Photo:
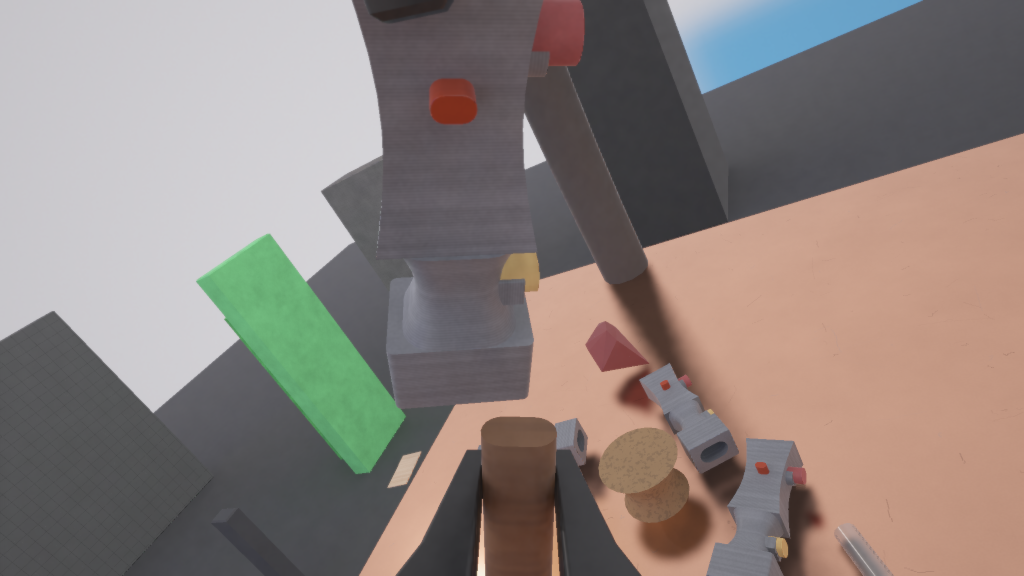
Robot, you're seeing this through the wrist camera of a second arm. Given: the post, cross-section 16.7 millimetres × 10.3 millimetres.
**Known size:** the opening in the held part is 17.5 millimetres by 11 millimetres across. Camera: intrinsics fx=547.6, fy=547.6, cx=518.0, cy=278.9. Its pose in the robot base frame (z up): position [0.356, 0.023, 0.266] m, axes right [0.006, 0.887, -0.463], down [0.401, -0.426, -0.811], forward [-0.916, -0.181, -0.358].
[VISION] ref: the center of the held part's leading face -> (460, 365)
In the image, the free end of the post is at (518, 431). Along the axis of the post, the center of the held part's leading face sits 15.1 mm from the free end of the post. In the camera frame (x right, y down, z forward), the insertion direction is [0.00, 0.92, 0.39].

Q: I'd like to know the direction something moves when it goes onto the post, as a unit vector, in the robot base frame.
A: [0.02, -0.46, -0.89]
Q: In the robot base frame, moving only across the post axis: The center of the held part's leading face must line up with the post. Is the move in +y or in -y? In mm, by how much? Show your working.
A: Move right ≈ 12.2 mm, along [-0.05, 0.88, -0.46]
Move away from the camera ≈ -3.4 mm, along [-1.00, -0.06, 0.01]
y: 12.2 × 0.88 + -3.4 × -0.06 = 10.9 mm
Final answer: 10.9 mm +y
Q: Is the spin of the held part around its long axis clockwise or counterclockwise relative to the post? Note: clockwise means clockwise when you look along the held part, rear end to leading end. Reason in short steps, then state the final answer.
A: Across its leading end, its midline runs from (397, 369) to (522, 360)
Matched to the post, that would run from (398, 361) to (523, 369)
So it's rolled about 10° counterclockwise
Final answer: counterclockwise
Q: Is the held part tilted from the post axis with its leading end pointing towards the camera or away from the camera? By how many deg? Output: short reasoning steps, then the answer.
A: If it were straight, the held part would be seen about 59° from end-on
It's seen about 39° from end-on
Its rear end leans 59 - 39 = 20° towards the camera, so its leading end points away from the camera
Final answer: 20° away
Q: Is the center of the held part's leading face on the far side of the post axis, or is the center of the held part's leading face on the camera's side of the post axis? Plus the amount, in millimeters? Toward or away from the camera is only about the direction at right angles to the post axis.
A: 3.4 mm to the far side
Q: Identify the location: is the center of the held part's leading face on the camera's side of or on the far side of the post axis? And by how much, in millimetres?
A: 3.4 mm to the far side
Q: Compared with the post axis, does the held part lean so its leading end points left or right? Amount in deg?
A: 1° left
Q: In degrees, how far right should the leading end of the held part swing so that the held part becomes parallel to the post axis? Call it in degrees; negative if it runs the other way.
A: 1
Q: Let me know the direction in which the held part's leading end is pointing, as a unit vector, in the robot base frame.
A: [-0.32, -0.48, -0.82]
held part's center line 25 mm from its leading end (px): (457, 278)
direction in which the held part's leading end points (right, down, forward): [-0.05, 0.74, 0.67]
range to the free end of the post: 12.5 cm
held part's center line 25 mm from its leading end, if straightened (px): (456, 255)
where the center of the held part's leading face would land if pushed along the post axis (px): (463, 423)
